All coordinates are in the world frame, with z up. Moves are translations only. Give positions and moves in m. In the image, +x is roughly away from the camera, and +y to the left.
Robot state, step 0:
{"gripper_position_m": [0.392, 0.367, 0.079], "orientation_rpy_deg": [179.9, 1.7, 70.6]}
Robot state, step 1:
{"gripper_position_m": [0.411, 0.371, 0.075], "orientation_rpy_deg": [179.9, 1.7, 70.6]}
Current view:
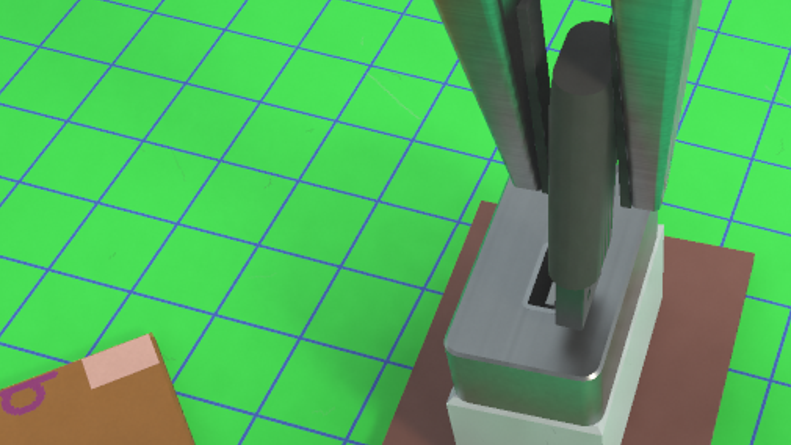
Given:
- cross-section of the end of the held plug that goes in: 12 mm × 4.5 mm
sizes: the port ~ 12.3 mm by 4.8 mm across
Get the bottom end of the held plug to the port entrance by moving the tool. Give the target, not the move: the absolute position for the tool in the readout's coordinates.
[0.418, 0.375, 0.071]
